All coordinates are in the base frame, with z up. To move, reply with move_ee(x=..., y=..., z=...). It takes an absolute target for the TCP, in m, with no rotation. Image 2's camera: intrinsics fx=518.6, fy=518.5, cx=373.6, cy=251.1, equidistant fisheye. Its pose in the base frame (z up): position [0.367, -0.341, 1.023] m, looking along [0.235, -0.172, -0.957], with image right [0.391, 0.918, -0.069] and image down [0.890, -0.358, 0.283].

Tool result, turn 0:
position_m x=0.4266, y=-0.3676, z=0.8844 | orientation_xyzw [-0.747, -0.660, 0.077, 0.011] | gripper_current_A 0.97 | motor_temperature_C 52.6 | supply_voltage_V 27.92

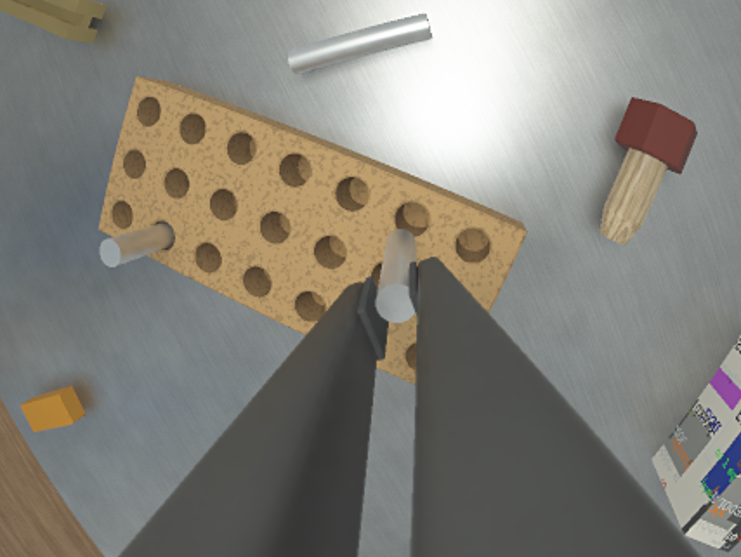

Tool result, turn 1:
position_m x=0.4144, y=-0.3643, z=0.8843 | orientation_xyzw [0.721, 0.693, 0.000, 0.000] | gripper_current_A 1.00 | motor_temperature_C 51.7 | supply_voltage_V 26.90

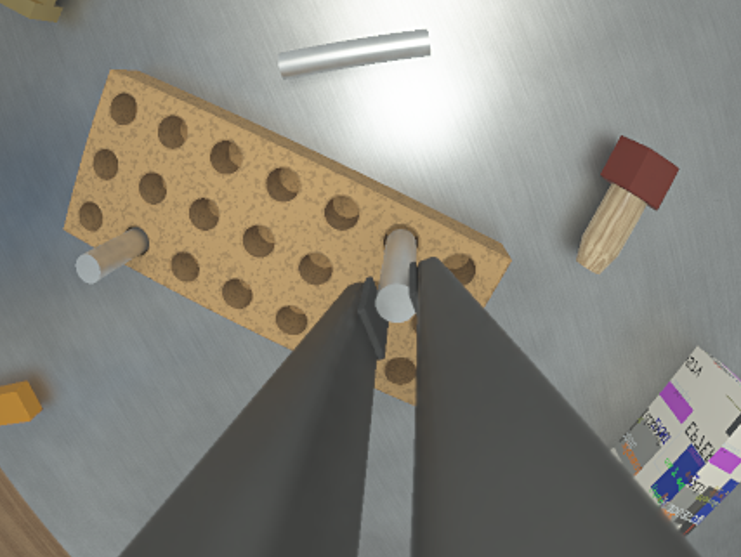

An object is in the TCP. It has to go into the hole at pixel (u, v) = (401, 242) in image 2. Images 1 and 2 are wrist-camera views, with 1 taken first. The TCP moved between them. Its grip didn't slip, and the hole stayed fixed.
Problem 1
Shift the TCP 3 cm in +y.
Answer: move_ee(x=0.4144, y=-0.3343, z=0.8843)
